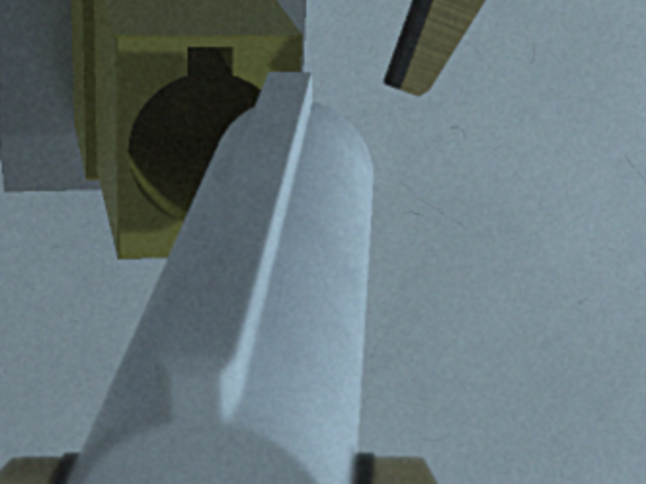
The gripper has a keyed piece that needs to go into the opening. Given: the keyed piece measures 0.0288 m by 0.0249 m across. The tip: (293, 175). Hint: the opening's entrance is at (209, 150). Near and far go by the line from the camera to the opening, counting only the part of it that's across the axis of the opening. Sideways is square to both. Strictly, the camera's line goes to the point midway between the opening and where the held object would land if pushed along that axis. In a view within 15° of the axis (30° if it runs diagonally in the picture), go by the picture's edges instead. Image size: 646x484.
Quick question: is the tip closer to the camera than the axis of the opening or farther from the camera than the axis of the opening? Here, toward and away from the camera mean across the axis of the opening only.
Farther

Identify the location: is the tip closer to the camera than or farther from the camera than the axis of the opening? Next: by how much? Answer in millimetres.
Farther, 5 mm

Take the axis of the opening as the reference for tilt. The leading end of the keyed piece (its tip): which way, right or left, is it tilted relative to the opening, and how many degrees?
Right, 11°

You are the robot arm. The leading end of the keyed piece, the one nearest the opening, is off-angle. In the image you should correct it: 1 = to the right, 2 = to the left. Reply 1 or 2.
2

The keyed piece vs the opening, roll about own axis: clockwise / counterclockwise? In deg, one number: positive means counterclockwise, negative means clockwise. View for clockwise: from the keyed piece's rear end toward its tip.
3

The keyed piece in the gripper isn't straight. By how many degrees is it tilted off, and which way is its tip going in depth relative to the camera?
10°, tip away from the camera
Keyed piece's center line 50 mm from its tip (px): (268, 279)
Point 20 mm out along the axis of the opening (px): (227, 193)
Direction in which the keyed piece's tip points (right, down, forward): [0.00, -0.36, 0.93]

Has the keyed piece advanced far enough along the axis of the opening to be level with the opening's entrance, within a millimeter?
No
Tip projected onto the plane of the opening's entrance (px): (279, 151)
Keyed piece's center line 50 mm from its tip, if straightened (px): (366, 307)
